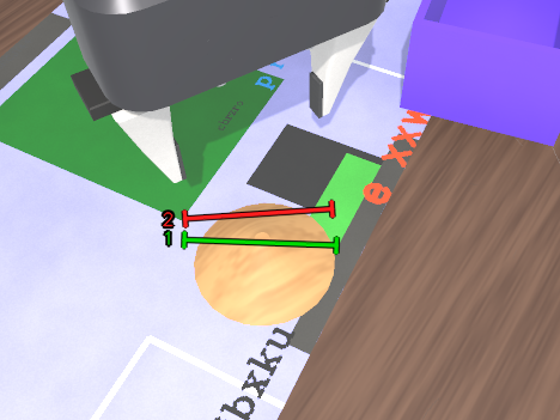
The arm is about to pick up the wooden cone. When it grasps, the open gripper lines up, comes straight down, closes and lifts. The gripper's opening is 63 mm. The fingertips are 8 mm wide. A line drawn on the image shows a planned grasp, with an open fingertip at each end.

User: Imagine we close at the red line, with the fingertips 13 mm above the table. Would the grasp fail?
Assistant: Yes.
